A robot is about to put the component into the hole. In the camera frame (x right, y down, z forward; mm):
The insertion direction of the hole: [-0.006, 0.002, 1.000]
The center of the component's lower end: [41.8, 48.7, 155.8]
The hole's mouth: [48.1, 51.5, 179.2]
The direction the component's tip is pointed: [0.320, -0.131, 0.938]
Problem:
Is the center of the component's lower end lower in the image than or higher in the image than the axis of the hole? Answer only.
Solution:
Higher
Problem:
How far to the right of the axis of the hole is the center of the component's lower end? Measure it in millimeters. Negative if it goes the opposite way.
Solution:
-6
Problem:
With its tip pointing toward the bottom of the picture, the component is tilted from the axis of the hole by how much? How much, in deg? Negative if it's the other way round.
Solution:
-8
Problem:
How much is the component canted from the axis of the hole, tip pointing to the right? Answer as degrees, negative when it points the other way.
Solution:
19
